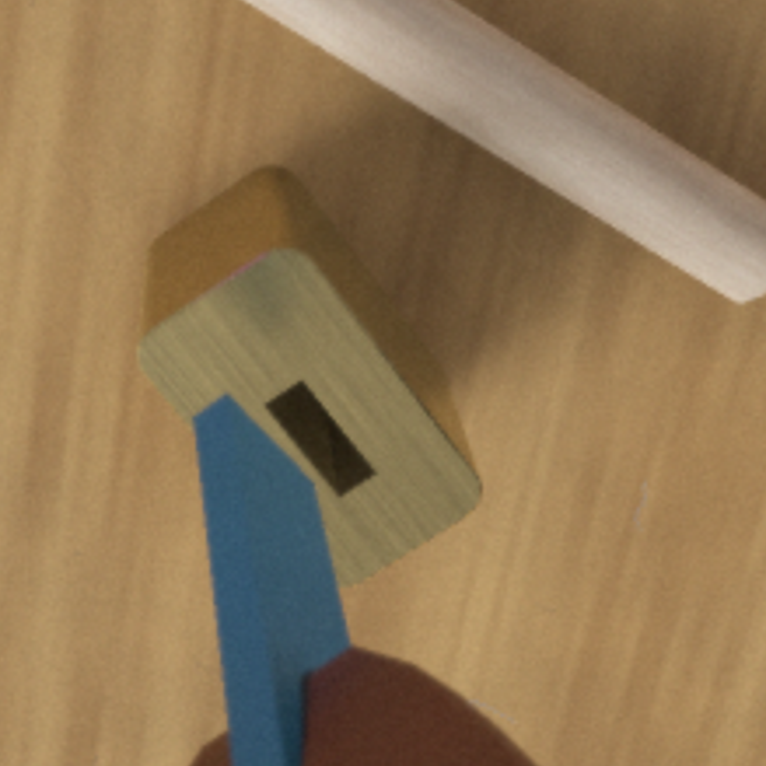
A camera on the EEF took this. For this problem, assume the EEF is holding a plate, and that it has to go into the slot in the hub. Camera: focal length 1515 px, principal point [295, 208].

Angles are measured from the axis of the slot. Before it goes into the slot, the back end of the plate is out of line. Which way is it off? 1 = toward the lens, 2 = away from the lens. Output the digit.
2
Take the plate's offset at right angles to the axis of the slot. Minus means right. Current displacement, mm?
8 mm
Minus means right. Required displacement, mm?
-8 mm
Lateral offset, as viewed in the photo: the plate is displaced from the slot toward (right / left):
Left
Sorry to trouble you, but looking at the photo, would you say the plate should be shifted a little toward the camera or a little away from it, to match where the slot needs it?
away
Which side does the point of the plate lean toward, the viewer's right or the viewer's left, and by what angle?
The viewer's left, 3°
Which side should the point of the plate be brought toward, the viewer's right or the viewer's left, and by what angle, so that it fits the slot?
The viewer's right, 3°
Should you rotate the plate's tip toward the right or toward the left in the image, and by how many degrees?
Toward the right, 3°
